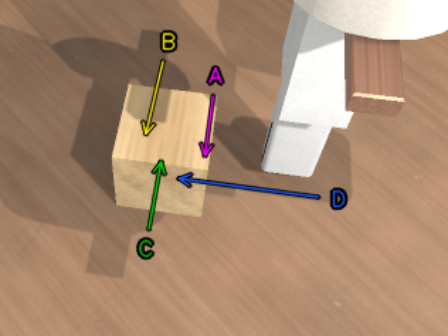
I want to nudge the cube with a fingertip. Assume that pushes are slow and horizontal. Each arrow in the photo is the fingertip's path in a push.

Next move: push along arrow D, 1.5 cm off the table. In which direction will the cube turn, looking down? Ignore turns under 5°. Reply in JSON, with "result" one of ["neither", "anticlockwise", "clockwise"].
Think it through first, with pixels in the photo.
The push goes from (318, 197) to (179, 178).
In the photo, it goes mostly left.
The center of mass is at (165, 151). Projected to the push's height, it's at (165, 156).
The push's line passes below the center of mass.
Pushing left, below the center of mass, turns it clockwise.
Answer: {"result": "clockwise"}
